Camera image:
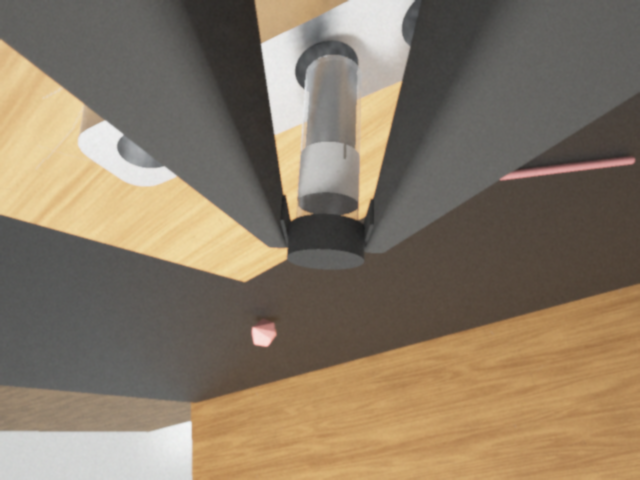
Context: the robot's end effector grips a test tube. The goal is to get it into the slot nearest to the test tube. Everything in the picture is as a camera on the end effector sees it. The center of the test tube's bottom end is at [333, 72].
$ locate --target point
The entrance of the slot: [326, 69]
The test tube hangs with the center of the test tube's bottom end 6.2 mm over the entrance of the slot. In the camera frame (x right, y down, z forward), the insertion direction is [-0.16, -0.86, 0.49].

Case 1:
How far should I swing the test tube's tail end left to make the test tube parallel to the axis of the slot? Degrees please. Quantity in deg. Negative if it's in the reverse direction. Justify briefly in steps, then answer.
Tip at [333, 72]
50 mm back along its center line: [326, 240]
If it were straight, that would be at [373, 221]
The difference has a component of 52.4 px left
At about 4.25 px/mm, that's 52.4 / 4.25 = 12.3 mm
Its tail end leans asin(12.3 / 50) = 14° that way, so its tip points right
Answer: -14
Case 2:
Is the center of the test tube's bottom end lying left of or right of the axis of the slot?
Right
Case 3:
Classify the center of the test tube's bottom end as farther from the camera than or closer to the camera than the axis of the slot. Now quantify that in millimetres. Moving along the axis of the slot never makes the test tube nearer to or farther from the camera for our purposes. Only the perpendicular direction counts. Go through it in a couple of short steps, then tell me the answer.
Tip at [333, 72], slot at [326, 69]
Gap along the axis ≈ 6.2 mm
Pushed straight in, it lands at [330, 58]
Its miss has a component of 9.7 px closer to the camera
Scale that way ≈ 2.78 px/mm
Offset = 9.7 / 2.78 = 3.5 mm
Answer: Closer, 3.5 mm
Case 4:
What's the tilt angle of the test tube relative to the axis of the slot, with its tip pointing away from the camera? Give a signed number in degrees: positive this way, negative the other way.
-8
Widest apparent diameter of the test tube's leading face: 50 px
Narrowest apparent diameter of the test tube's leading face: 33 px
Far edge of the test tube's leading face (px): [338, 88]
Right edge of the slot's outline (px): [358, 59]
